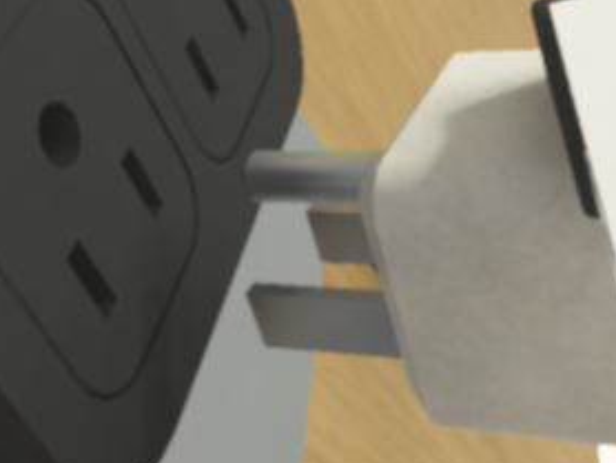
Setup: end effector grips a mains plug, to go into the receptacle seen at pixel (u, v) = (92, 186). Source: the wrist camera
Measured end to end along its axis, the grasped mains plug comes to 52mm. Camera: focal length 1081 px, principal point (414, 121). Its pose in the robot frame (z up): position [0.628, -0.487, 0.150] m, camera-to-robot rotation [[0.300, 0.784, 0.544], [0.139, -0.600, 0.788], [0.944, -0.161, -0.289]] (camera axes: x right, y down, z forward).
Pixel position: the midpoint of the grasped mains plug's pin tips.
(271, 228)

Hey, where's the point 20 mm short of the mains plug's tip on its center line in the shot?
(471, 235)

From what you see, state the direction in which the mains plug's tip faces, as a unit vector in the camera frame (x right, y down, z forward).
[-0.91, 0.01, 0.40]

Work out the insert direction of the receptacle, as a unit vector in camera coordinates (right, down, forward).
[-0.94, 0.16, 0.29]

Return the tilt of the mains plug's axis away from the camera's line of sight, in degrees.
59

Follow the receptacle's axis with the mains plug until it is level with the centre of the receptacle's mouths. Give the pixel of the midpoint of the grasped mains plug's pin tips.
(168, 243)

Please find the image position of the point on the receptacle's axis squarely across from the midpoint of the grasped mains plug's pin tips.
(205, 168)

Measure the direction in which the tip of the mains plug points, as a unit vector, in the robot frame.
[-0.05, 0.19, -0.98]

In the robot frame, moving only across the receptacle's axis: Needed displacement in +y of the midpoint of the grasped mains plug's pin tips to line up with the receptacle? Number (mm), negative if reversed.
-5.1

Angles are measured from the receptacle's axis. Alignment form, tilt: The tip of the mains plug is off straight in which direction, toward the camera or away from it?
The tip is off straight by 7° away from the camera.

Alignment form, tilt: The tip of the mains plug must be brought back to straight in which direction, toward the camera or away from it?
The tip must be brought back 7° toward the camera.

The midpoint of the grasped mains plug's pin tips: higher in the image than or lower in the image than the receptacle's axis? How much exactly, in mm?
6.2 mm lower

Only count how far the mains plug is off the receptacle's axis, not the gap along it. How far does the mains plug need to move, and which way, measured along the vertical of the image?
6.2 mm toward the top

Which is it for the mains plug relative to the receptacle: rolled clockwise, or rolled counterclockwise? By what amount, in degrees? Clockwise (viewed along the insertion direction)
7° clockwise

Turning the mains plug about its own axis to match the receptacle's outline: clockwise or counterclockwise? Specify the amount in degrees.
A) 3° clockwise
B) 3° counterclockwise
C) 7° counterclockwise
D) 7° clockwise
C

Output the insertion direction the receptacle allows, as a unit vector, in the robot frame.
[0.00, 0.00, -1.00]

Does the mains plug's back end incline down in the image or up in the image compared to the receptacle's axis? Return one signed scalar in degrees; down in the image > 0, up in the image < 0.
9

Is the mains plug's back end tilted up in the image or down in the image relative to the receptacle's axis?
Down

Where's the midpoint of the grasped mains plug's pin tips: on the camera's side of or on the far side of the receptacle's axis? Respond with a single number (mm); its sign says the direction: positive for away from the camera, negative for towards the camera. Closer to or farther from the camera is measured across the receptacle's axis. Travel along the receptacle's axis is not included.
11.1

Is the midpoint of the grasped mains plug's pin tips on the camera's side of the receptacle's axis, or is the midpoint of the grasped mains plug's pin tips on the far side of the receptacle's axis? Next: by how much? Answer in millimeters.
11.1 mm to the far side

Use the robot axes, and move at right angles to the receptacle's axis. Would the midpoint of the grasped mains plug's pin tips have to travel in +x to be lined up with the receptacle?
No
